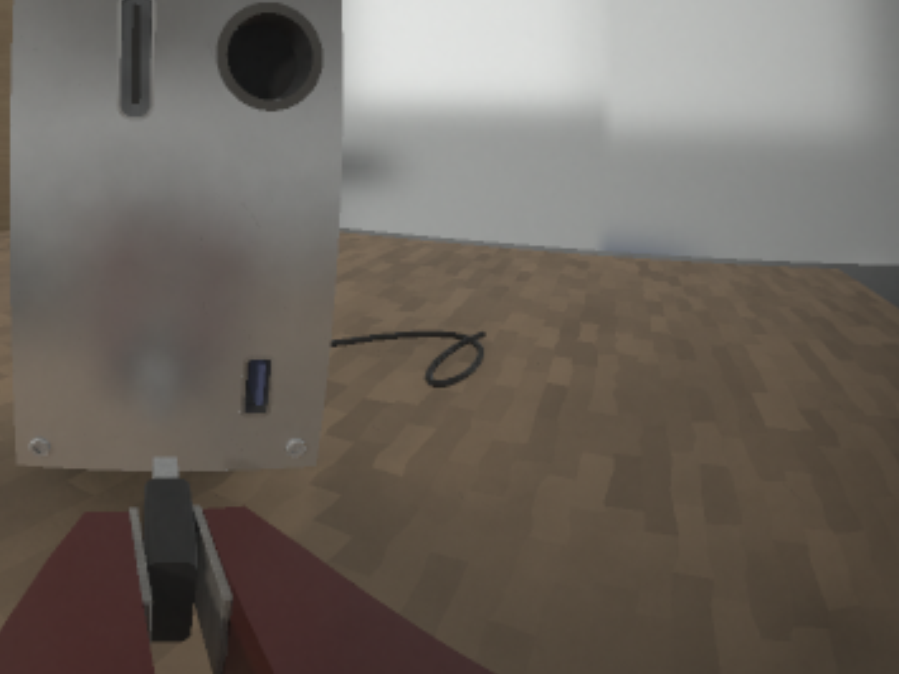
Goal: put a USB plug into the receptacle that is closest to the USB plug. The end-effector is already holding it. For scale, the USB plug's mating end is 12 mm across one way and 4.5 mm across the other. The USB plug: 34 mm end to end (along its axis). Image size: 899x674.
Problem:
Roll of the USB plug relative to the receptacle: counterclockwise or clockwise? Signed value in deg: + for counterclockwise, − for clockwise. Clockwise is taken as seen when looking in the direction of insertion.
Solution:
0.0

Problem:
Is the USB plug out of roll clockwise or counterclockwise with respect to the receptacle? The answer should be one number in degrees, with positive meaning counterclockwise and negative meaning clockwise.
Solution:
0.0

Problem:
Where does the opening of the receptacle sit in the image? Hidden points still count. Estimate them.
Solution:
(257, 386)

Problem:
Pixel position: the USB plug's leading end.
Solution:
(163, 483)

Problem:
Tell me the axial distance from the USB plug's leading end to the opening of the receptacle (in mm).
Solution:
19

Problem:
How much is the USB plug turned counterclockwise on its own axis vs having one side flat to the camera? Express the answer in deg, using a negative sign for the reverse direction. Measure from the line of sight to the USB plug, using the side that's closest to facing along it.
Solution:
-4.4

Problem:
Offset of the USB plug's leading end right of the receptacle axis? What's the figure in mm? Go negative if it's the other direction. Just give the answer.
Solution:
-22

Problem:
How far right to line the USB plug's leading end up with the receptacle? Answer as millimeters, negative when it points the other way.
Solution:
22

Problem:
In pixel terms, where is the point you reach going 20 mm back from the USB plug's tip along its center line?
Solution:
(166, 546)

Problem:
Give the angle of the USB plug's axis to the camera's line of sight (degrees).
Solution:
32.5

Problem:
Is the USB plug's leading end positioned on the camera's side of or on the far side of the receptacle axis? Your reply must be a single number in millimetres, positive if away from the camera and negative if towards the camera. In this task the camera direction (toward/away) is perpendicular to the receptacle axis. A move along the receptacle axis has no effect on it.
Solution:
6

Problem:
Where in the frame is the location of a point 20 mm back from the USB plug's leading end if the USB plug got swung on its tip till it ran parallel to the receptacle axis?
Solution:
(167, 546)

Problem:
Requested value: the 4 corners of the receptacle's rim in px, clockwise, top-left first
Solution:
(247, 359), (271, 359), (267, 412), (243, 413)

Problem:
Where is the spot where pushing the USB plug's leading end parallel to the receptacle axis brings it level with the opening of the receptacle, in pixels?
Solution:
(161, 437)
